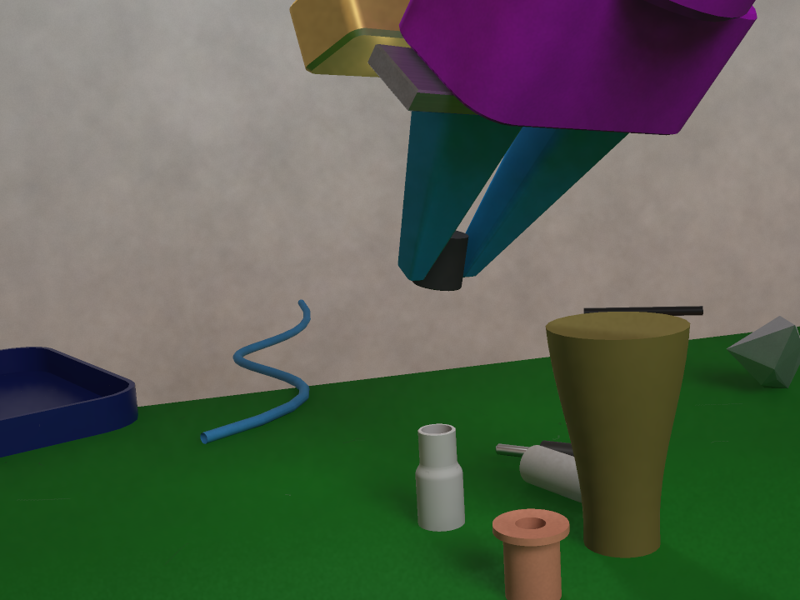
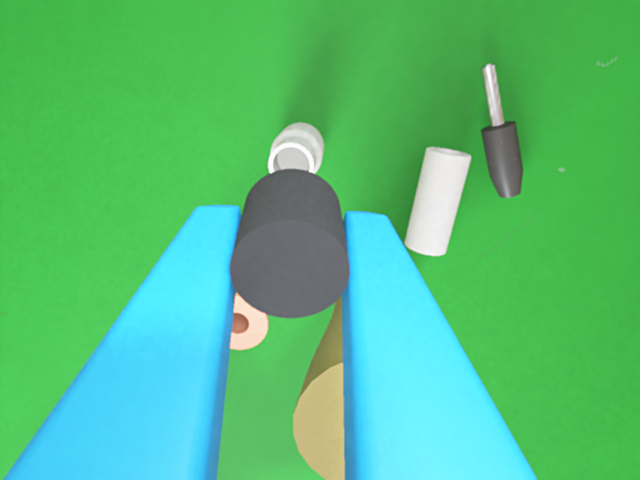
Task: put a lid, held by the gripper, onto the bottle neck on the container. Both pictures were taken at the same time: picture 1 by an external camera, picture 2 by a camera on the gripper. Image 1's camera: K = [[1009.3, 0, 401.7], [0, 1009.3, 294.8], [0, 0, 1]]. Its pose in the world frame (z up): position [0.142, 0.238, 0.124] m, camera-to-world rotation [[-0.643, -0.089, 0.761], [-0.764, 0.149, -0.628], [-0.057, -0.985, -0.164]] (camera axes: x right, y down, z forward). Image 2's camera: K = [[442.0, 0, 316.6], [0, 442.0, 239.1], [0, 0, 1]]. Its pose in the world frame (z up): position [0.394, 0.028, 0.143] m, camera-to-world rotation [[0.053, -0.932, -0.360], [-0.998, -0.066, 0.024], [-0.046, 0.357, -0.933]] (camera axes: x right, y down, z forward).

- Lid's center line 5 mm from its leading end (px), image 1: (438, 268)
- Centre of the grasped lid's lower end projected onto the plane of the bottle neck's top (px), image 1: (443, 424)
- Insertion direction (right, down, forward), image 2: [0.05, -0.36, 0.93]
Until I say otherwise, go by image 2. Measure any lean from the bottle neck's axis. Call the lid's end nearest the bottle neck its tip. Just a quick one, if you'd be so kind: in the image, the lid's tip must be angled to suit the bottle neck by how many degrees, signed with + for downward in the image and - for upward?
+11°
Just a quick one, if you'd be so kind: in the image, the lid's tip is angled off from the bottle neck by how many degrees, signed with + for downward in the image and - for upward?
-11°
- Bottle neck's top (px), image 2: (291, 165)
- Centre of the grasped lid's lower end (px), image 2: (292, 212)
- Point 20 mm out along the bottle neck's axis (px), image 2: (281, 184)
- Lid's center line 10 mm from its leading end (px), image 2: (291, 246)
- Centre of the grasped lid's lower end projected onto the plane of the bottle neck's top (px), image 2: (309, 159)
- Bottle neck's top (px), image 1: (436, 429)
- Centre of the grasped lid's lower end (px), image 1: (436, 284)
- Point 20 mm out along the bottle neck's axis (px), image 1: (433, 366)
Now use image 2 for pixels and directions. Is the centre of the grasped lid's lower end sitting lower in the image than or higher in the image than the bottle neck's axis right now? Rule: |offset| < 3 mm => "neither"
neither
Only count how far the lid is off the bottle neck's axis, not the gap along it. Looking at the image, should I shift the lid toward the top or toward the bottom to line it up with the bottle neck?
Shift it toward the bottom of the image.
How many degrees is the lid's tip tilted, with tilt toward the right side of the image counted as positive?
-4°
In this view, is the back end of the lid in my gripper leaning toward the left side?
No
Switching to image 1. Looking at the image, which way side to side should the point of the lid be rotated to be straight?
Right
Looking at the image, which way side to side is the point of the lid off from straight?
Left
